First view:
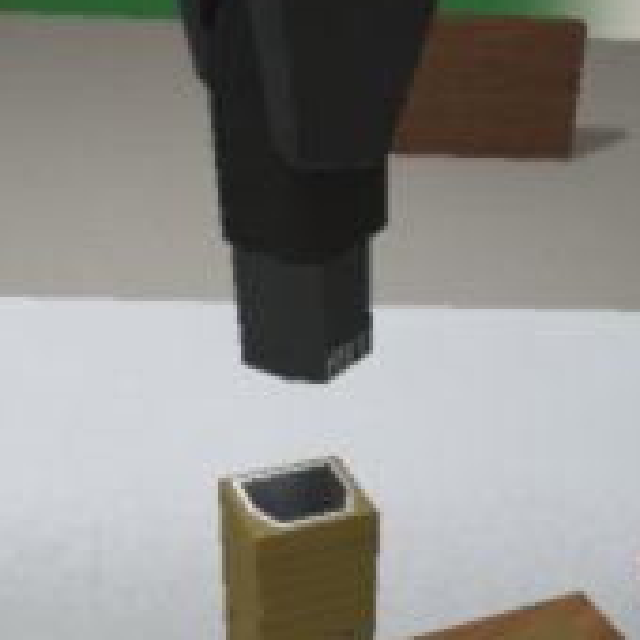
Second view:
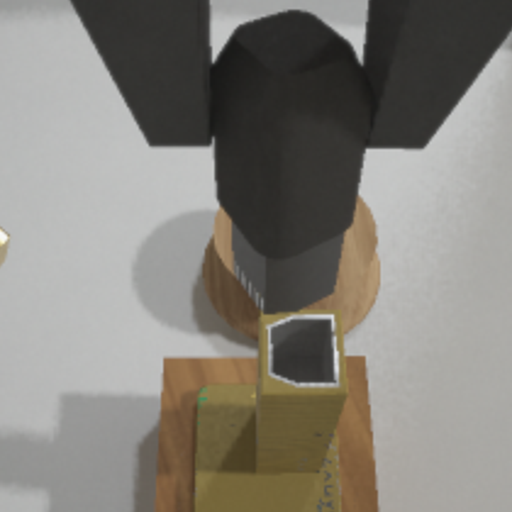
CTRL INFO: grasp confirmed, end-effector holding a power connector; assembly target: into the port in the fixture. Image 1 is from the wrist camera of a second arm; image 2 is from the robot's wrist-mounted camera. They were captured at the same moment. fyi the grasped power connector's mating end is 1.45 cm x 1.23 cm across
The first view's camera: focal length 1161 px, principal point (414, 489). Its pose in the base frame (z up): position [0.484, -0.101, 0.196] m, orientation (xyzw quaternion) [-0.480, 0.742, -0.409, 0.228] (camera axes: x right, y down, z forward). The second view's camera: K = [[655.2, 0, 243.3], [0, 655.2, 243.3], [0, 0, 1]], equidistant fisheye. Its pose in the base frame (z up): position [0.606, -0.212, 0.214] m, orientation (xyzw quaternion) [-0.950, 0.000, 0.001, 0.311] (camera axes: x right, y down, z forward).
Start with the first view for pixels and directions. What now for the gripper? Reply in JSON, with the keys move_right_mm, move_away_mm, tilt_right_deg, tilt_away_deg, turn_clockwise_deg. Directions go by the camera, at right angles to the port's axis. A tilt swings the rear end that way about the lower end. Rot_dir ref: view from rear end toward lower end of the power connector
{"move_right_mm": -1.9, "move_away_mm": 5.4, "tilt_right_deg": 3, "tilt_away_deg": 1, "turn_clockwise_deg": 30}
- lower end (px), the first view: (312, 356)
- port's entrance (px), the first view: (298, 494)
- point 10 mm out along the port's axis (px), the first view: (298, 437)
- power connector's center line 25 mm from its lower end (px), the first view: (303, 174)
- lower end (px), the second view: (279, 278)
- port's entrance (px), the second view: (302, 349)
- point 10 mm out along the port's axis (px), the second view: (306, 325)
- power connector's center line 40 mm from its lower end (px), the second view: (290, 83)
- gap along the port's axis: 26.1 mm
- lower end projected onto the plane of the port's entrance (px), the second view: (274, 349)
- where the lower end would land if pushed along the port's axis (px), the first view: (311, 515)
